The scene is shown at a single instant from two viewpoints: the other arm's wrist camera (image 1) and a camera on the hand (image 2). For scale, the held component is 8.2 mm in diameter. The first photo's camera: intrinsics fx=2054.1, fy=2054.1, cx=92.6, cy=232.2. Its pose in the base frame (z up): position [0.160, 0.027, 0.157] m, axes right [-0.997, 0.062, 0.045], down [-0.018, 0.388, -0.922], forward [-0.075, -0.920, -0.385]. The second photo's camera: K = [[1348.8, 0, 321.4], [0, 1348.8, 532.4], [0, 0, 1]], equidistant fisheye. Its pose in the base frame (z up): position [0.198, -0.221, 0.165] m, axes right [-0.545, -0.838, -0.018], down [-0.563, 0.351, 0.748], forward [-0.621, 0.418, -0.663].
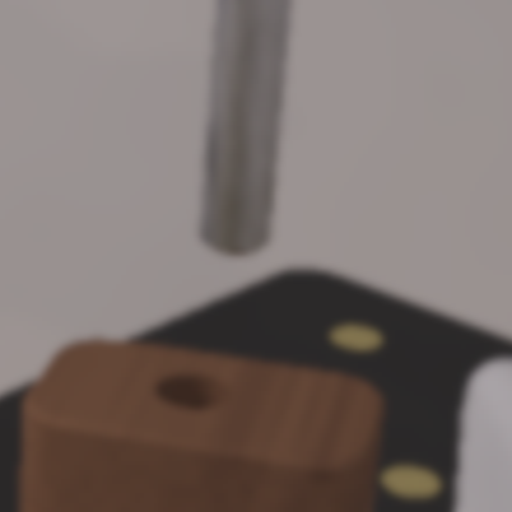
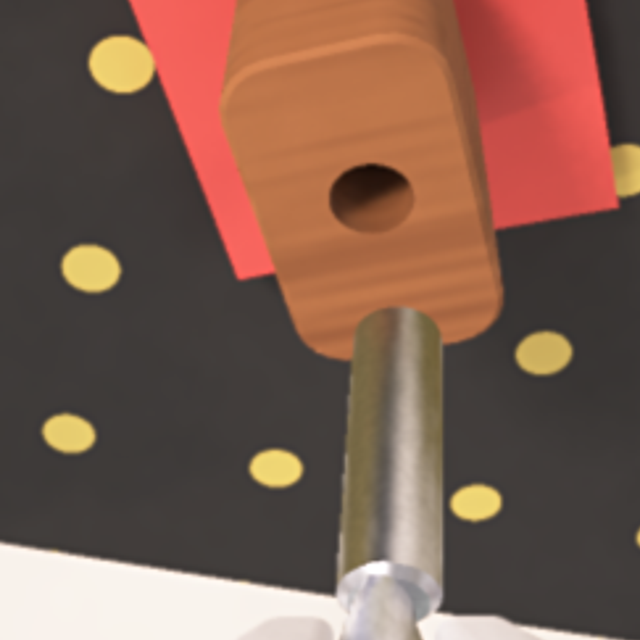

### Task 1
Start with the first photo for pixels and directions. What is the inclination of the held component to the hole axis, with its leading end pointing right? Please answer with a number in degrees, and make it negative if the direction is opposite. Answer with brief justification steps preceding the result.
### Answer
Leading end at (233, 242)
20 mm back along its center line: (247, 74)
If it were straight, that would be at (247, 71)
The difference has a component of 0.6 px right
At about 9.35 px/mm, that's 0.6 / 9.35 = 0.1 mm
Its tail end leans asin(0.1 / 20) = 0° that way
Answer: 0
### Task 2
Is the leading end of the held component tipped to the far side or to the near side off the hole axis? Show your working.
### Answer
If it were straight, the held component would be seen about 67° from end-on
It's seen about 65° from end-on
Its tail end leans 67 - 65 = 2° to the near side, so its leading end points to the far side
Answer: Far side
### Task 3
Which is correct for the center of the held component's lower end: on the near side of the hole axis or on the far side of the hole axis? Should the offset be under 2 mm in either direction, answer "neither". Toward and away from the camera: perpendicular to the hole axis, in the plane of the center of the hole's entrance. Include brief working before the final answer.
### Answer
The first photo: leading end at (233, 242), hole at (192, 391)
The second photo: leading end at (397, 334), hole at (371, 199)
Let g be the gap along the axis, d the offset away from the first photo's camera, and s the offset to the right in the first photo
s ≈ 3.3 mm
In the first photo it looks 16.8 mm out along the axis: 0.89 g + 0.45 d = 16.8
In the second photo it looks 2.2 mm across the axis (right is positive): 0.92 d + 0.38 s = 2.2
Solving: g = 18.4 mm, d = 1.0 mm
Answer: neither
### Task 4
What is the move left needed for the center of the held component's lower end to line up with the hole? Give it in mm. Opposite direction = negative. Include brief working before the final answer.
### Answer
Leading end at (233, 242), hole at (192, 391)
Gap along the axis ≈ 18.3 mm
Pushed straight in, it lands at (222, 389)
Its miss has a component of 29.3 px right
Scale that way ≈ 8.76 px/mm
Offset = 29.3 / 8.76 = 3.3 mm
Answer: 3.3
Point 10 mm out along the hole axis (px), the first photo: (198, 312)
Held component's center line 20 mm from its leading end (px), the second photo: (392, 495)
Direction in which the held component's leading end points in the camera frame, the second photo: [0.06, -0.76, 0.64]
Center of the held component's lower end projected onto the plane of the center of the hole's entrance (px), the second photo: (393, 220)
